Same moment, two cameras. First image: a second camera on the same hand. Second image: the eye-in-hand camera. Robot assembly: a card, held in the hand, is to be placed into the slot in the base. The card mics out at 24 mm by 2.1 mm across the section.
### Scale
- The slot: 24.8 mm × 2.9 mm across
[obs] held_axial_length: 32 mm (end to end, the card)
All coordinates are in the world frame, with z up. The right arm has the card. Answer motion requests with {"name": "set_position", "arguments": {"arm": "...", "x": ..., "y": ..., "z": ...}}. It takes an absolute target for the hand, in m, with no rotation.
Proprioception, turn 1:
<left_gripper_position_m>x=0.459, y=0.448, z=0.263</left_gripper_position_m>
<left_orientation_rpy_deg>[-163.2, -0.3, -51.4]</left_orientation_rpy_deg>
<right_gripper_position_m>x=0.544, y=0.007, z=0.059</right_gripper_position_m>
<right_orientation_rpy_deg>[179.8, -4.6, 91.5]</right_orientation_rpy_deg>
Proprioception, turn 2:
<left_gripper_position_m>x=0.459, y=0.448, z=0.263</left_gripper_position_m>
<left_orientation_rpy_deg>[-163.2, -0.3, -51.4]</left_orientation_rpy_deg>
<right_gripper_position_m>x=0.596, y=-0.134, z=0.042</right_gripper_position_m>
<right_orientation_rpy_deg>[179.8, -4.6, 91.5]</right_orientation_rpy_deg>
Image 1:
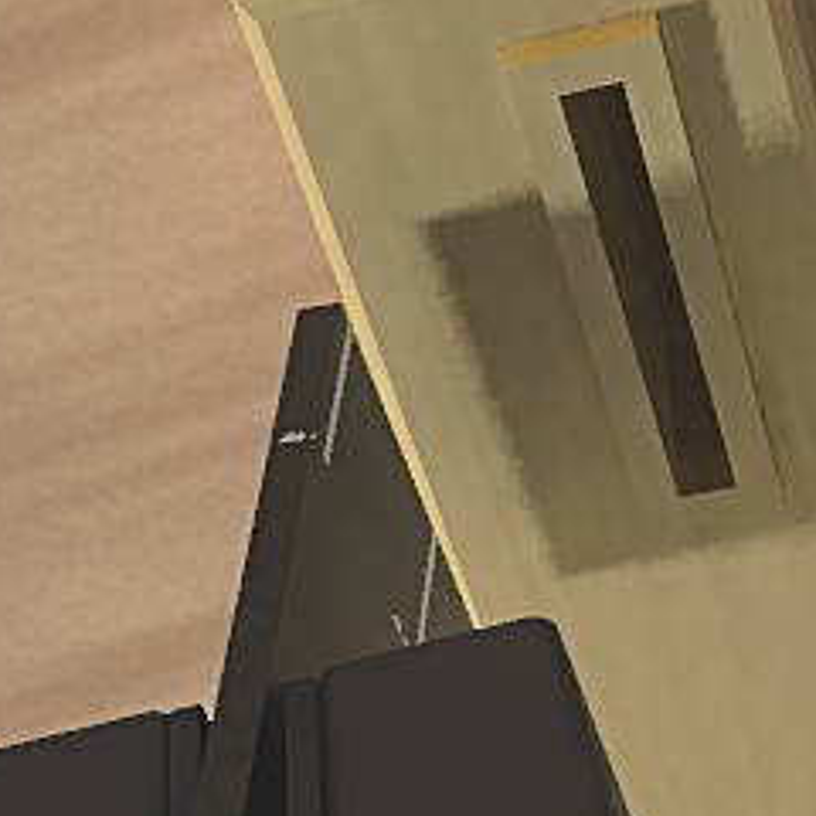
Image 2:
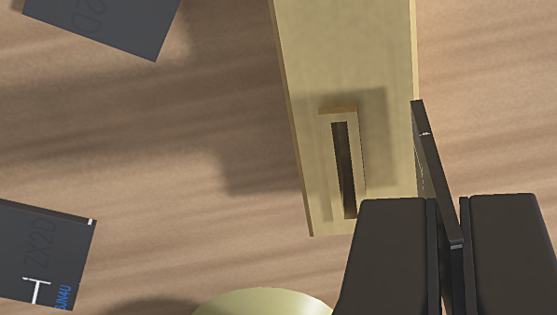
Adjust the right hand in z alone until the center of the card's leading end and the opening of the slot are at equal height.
{"name": "set_position", "arguments": {"arm": "right", "x": 0.596, "y": -0.134, "z": 0.039}}

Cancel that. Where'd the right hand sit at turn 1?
x=0.544, y=0.007, z=0.059
